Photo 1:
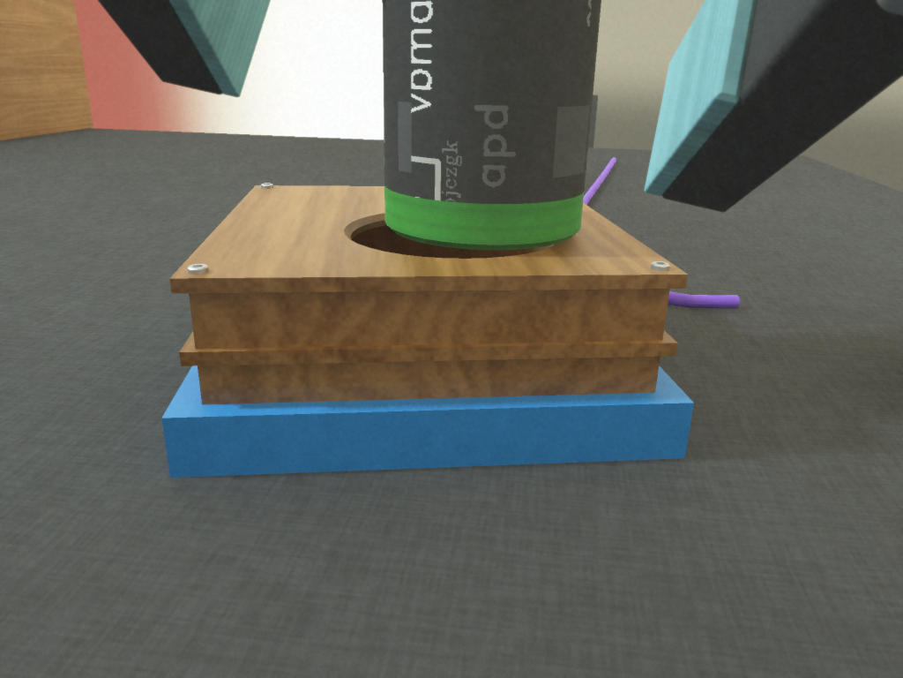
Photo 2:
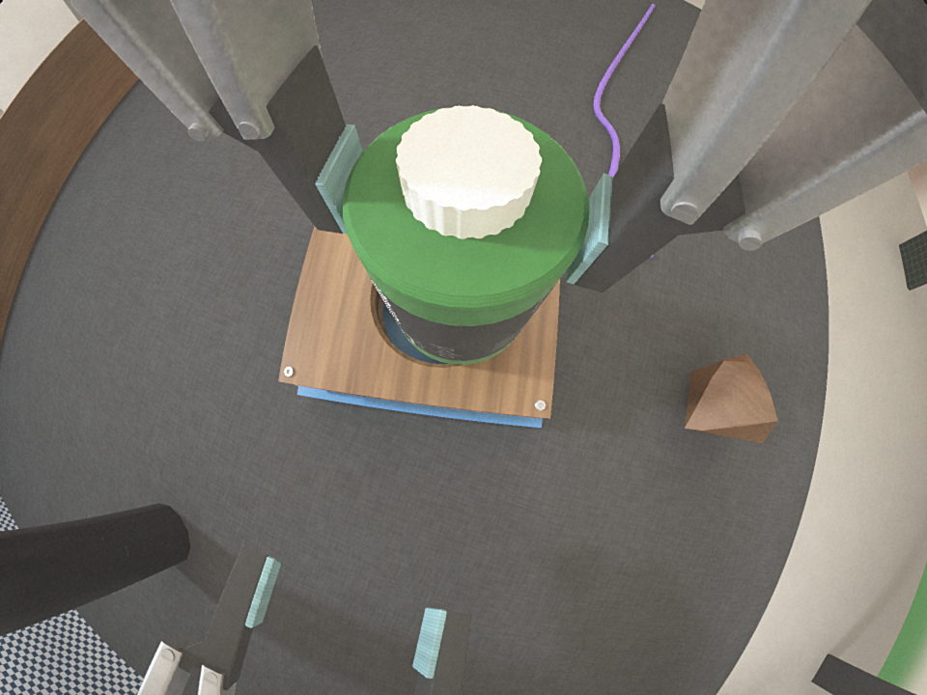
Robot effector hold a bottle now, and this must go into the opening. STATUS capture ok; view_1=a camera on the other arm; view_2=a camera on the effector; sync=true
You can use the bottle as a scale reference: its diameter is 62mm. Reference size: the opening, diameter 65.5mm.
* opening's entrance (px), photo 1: (453, 230)
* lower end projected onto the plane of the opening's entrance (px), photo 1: (482, 231)
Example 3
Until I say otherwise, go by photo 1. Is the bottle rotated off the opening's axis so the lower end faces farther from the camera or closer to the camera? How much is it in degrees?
0°
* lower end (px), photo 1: (482, 227)
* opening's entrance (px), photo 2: (442, 294)
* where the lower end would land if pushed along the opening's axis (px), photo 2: (460, 300)
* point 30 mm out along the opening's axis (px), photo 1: (455, 133)
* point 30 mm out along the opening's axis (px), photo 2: (439, 270)
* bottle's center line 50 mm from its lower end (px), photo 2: (463, 253)
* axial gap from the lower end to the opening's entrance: 1.3 mm
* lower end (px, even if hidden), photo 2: (460, 299)
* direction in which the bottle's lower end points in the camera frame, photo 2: [-0.02, 0.18, 0.98]
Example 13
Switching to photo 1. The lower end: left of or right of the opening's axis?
right
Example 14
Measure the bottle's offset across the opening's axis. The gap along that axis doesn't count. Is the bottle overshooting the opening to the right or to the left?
right
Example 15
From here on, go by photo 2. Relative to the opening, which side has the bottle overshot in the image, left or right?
Right
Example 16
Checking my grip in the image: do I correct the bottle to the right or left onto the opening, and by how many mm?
Left, 8.8 mm
